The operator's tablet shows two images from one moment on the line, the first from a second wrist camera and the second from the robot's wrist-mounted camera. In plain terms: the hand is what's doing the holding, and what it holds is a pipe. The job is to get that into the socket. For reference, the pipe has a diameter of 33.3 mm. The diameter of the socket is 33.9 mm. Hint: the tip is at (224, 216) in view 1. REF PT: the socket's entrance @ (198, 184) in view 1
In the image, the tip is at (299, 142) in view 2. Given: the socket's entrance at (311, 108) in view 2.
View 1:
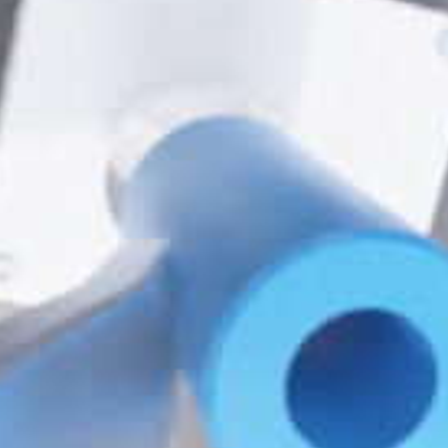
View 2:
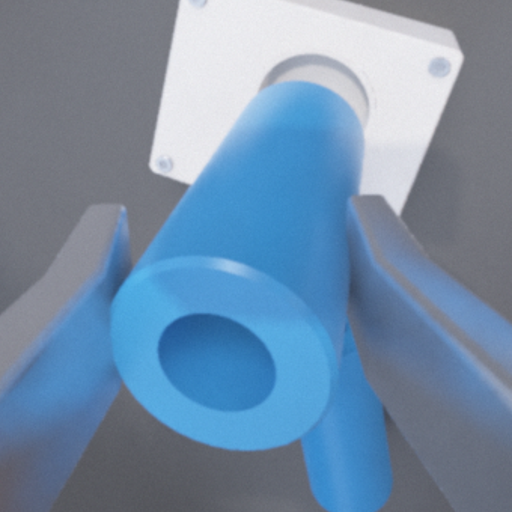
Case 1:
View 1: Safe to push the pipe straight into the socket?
Yes. It's lined up and straight, so slide it straight in.
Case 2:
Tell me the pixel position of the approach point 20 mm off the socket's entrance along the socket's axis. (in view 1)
(218, 209)
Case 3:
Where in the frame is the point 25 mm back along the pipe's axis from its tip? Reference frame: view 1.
(257, 256)
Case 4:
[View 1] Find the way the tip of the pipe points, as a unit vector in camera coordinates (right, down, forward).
[-0.27, -0.25, 0.93]
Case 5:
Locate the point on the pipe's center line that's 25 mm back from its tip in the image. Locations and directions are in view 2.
(282, 187)
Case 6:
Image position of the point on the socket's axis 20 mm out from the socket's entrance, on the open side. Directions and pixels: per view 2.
(301, 135)
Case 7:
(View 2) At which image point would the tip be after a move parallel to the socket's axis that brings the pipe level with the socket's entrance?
(311, 108)
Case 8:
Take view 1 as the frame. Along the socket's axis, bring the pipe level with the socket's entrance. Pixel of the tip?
(198, 185)
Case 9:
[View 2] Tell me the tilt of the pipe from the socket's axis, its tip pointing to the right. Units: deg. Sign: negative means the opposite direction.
0
